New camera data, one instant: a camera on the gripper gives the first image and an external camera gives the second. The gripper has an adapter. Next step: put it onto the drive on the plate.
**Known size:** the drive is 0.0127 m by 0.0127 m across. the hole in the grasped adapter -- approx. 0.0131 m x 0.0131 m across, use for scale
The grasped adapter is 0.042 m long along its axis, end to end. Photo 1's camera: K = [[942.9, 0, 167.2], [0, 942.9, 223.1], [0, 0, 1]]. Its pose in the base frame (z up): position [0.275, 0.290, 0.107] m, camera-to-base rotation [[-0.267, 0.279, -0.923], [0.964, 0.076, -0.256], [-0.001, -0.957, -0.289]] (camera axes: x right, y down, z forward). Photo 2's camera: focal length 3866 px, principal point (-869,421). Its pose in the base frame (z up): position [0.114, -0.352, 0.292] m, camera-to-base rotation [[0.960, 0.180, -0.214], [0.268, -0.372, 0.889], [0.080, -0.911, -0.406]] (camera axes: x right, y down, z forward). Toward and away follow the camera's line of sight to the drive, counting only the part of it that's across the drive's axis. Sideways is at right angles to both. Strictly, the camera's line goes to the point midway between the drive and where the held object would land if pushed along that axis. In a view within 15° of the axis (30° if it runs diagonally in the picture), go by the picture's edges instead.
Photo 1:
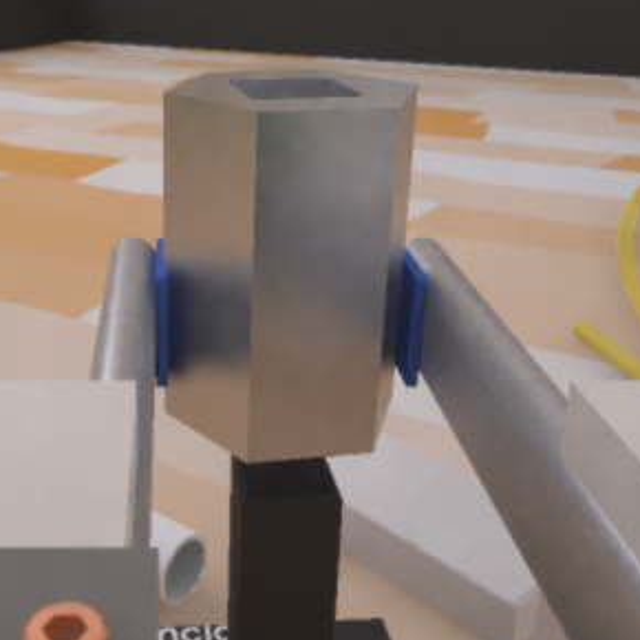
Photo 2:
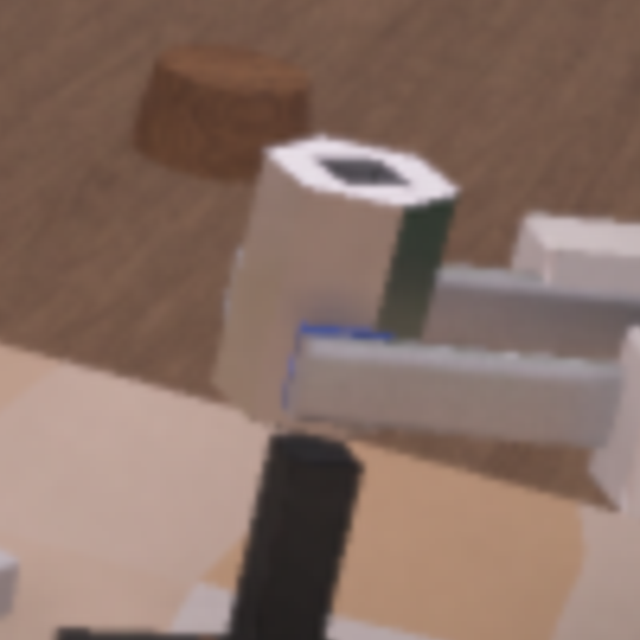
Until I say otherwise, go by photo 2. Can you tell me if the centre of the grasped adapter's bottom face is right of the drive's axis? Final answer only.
no
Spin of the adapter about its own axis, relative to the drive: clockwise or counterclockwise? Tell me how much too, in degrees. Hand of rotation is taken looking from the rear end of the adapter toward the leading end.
6 degrees counterclockwise
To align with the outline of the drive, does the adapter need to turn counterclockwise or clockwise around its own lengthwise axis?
clockwise
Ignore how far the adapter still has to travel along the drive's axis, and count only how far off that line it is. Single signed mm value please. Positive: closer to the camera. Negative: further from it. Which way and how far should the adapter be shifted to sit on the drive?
-1.7
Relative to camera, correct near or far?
Far
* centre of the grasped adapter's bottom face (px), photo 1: (280,404)
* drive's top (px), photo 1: (284,471)
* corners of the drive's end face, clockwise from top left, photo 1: (236,450), (318,448), (337,494), (247,497)
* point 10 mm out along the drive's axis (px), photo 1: (287,401)
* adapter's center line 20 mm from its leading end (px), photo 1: (286,261)
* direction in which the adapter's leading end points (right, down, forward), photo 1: [0.00, 0.95, 0.31]
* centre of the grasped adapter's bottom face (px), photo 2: (304,404)
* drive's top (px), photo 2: (317,446)
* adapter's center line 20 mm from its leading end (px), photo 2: (331,294)
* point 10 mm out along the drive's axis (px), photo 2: (330,392)
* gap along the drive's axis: 7.5 mm
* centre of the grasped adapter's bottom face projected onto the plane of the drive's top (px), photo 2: (295,445)
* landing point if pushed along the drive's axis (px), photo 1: (278,455)
